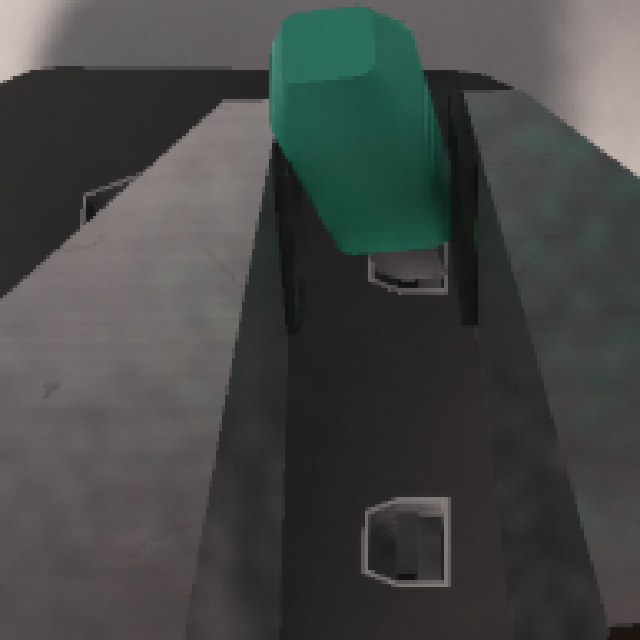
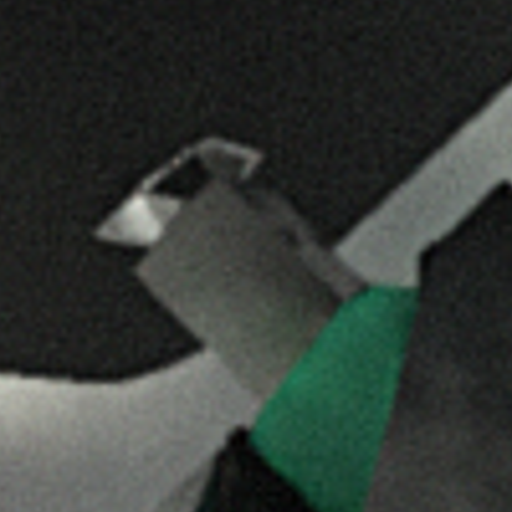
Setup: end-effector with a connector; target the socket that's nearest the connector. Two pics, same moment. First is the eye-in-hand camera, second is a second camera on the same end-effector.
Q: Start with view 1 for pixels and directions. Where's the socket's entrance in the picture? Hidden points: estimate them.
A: [408, 252]
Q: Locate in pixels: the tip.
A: [410, 245]
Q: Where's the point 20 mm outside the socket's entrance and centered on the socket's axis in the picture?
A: [410, 181]
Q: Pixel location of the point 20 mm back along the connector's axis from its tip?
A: [379, 172]
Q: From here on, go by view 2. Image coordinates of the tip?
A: [203, 225]
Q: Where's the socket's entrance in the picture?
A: [185, 195]
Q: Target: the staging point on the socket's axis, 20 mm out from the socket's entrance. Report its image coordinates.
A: [378, 460]
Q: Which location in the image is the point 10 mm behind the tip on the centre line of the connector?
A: [316, 337]
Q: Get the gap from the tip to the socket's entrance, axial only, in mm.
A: 2
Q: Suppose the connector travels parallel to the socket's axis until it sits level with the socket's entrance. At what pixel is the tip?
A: [183, 196]
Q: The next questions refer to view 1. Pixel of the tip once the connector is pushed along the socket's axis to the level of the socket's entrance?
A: [409, 252]
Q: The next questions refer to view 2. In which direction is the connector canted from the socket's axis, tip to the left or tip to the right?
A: left
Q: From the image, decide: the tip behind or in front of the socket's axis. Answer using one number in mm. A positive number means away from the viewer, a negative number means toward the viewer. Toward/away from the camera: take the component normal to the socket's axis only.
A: 0
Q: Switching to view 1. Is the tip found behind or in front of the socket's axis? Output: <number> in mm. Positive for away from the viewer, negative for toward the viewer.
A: 0
